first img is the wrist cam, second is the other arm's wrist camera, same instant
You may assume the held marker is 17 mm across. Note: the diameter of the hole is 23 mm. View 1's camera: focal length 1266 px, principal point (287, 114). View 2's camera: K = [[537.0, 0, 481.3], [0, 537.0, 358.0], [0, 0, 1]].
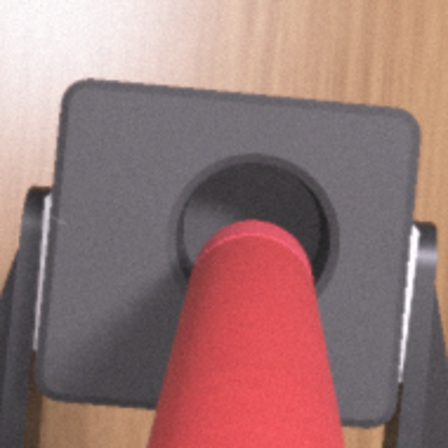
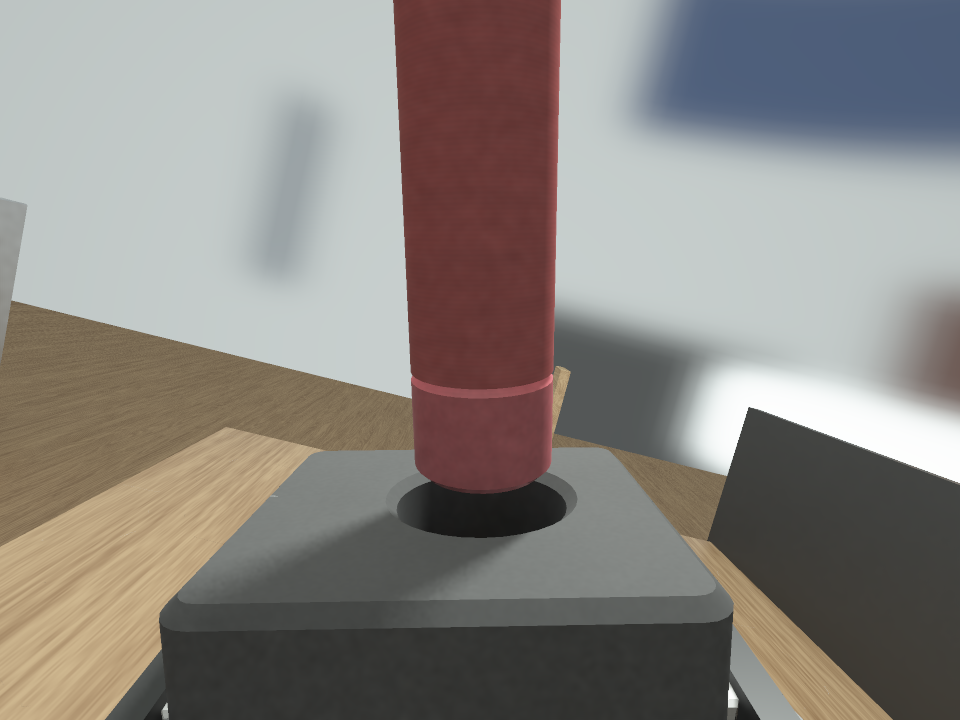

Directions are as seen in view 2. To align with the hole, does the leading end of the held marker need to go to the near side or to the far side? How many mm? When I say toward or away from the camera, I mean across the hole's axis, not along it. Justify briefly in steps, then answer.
Leading end at (483, 464), hole at (481, 493)
Gap along the axis ≈ 5.8 mm
Pushed straight in, it lands at (483, 508)
Its miss has a component of 15.0 px to the near side
Scale that way ≈ 3.04 px/mm
Offset = 15.0 / 3.04 = 4.9 mm
So: far side, 4.9 mm
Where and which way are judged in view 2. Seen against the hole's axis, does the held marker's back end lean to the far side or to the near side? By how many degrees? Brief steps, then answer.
Leading end at (483, 464)
30 mm back along its center line: (479, 217)
If it were straight, that would be at (480, 219)
The difference has a component of 3.4 px to the near side
At about 1.05 px/mm, that's 3.4 / 1.05 = 3.2 mm
Its back end leans asin(3.2 / 30) = 6° that way, so its leading end points to the far side
So: near side, 6°
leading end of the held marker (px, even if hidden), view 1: (251, 278)
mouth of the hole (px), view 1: (253, 240)
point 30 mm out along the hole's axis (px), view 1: (255, 258)
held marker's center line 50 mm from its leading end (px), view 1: (248, 380)
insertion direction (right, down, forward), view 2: [0.01, 0.99, 0.14]
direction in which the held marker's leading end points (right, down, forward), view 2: [0.01, 0.97, 0.25]
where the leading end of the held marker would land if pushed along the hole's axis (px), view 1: (251, 274)
